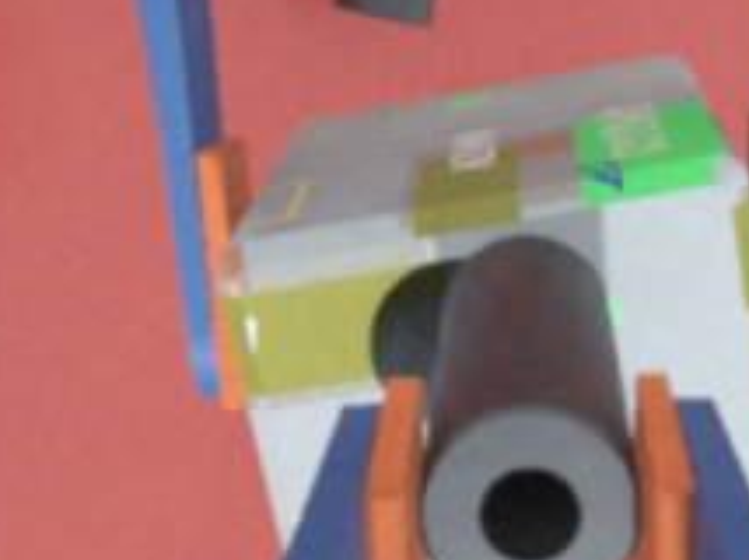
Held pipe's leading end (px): (526, 317)
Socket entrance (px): (456, 345)
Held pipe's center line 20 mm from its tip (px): (527, 382)
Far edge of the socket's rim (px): (453, 428)
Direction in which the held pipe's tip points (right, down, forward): [-0.02, -0.38, 0.92]
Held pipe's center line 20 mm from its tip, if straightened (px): (527, 382)
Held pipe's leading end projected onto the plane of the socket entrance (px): (526, 316)
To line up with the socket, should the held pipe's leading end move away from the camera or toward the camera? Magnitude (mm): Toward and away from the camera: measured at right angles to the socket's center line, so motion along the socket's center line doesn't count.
Away, 2.9 mm
